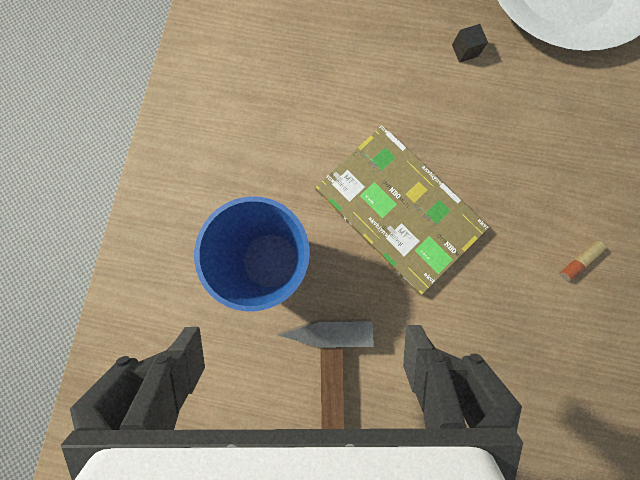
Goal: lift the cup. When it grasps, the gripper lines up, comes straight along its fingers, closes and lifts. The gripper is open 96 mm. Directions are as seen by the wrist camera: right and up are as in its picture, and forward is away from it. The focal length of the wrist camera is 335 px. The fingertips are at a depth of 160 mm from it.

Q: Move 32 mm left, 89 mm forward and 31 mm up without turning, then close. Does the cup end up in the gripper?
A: Yes.

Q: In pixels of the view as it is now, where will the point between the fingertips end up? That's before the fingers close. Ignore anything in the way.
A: (265, 266)

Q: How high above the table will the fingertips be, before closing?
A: 55 mm
